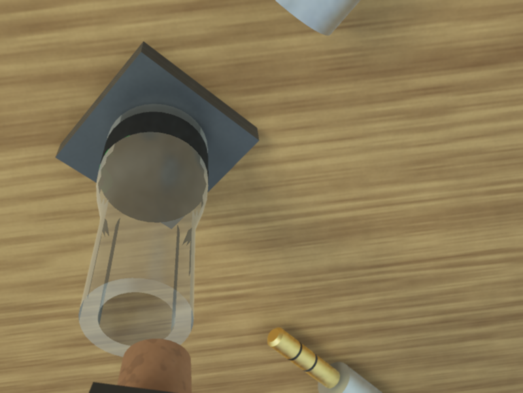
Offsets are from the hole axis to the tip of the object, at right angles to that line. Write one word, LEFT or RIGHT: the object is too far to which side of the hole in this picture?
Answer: RIGHT

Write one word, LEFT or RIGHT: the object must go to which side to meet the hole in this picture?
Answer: LEFT

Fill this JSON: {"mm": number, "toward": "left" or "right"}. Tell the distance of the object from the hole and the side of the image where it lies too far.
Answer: {"mm": 3.8, "toward": "right"}
